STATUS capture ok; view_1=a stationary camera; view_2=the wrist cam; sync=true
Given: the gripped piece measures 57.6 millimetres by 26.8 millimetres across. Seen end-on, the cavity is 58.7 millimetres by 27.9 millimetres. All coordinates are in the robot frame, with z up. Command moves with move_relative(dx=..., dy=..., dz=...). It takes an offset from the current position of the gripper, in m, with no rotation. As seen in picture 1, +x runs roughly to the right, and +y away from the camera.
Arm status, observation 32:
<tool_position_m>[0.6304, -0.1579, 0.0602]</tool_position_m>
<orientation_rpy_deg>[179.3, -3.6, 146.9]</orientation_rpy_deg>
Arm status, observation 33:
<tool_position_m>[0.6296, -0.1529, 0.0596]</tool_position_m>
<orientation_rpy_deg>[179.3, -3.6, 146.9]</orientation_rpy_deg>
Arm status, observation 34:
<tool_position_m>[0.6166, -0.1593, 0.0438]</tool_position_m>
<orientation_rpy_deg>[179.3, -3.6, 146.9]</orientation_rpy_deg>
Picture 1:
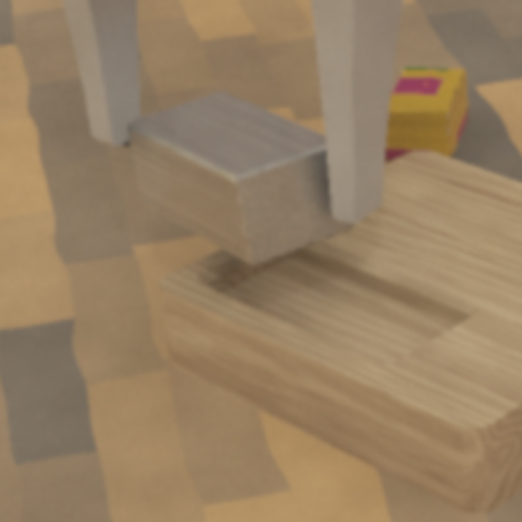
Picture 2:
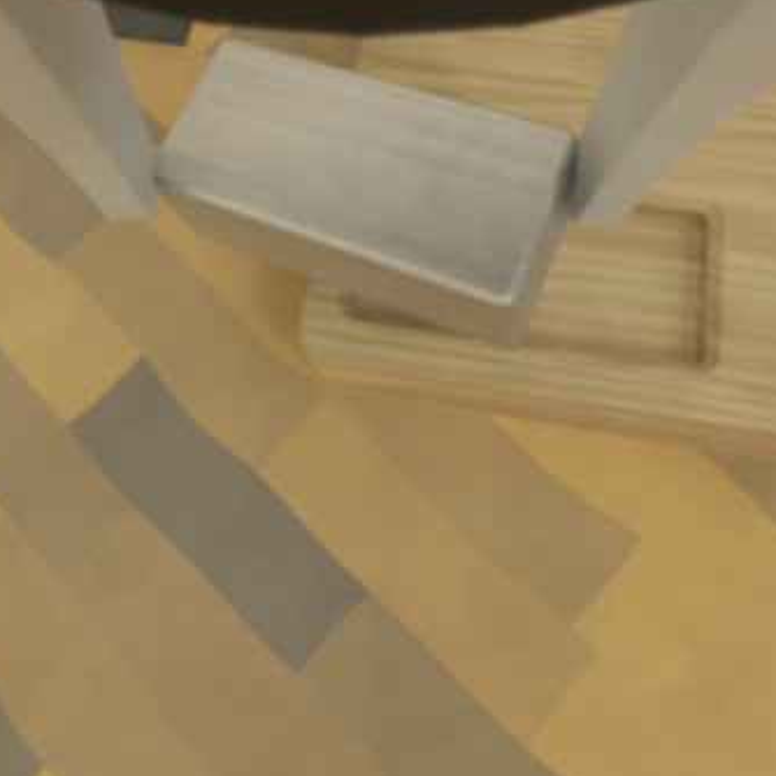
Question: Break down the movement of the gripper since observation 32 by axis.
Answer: [-0.0138, -0.0014, -0.0164]

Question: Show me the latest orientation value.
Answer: [179.3, -3.6, 146.9]

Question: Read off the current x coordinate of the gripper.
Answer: 0.6166

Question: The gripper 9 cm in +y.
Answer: move_relative(dx=0.0000, dy=0.0900, dz=0.0000)
